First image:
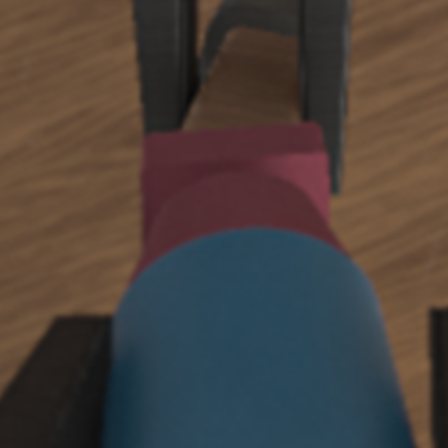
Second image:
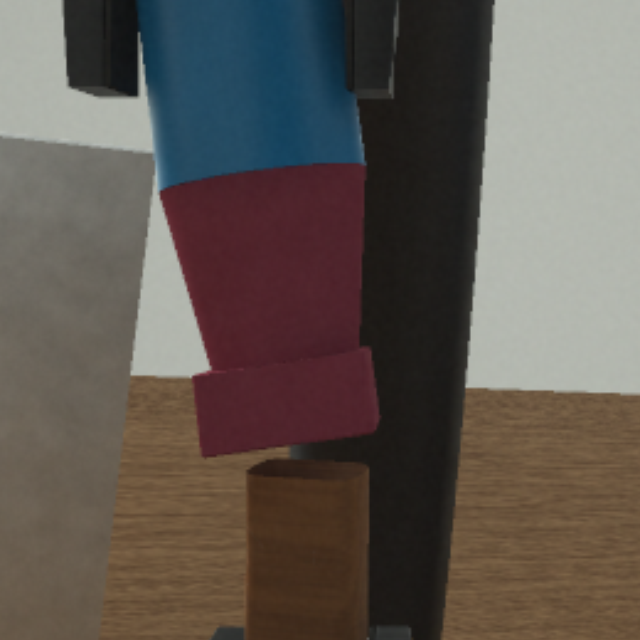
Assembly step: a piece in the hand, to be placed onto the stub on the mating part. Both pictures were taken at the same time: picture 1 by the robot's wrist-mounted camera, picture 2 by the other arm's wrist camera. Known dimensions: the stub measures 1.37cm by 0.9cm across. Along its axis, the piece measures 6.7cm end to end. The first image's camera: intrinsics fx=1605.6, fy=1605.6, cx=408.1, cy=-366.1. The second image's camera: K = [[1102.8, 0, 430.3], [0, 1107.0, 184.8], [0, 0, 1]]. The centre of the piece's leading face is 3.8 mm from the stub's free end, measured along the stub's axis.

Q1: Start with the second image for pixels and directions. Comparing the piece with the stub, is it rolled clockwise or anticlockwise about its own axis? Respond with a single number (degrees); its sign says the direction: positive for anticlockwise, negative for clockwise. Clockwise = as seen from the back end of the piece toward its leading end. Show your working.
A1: Across its leading end, its midline runs from (212,450) to (378,426)
Matched to the stub, that would run from (218,447) to (375,428)
So it's rolled about 14° anticlockwise
Answer: 14

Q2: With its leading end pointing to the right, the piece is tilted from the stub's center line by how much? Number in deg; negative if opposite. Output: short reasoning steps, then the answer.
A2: Leading end at (295,438)
50 mm back along its center line: (243,26)
If it were straight, that would be at (298,14)
The difference has a component of 56.1 px to the left
At about 8.36 px/mm, that's 56.1 / 8.36 = 6.7 mm
Its back end leans asin(6.7 / 50) = 8° that way, so its leading end points to the right
Answer: 8

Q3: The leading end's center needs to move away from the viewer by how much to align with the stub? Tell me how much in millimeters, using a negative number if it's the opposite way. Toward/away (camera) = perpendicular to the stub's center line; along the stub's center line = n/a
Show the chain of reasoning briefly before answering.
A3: The second image: leading end at (295,438), stub at (308,469)
The first image: leading end at (233,192), stub at (223,186)
Let g be the gap along the axis, d the offset away from the second image's camera, and s the offset to the right in the second image
s ≈ -1.5 mm
In the second image it looks 3.6 mm out along the axis: 0.97 g + 0.23 d = 3.6
In the first image it looks 0.2 mm out along the axis: 0.33 g + 0.85 d + 0.42 s = 0.2
Solving: g = 3.8 mm, d = -0.5 mm
Answer: 0.5

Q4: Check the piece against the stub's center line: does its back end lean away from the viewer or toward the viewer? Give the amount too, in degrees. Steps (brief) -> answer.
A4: If it were straight, the piece would be seen about 78° from end-on
It's seen about 84° from end-on
Its back end leans 84 - 78 = 6° away from the viewer, so its leading end points toward the viewer
Answer: away, 6°

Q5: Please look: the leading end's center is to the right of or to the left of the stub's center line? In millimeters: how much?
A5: left, 1.5 mm

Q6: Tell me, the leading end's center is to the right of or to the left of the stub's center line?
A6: left
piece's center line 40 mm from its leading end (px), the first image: (251,383)
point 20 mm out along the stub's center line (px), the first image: (201,251)
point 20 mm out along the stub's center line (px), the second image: (309,299)
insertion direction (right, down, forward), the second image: [-0.01, 1.00, -0.02]
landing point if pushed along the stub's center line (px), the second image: (295,470)
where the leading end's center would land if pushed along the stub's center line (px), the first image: (236,181)

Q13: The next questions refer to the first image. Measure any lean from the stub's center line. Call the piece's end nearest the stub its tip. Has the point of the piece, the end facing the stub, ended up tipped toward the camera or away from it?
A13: Toward the camera

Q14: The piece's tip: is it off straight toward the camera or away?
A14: Toward, by 2°.
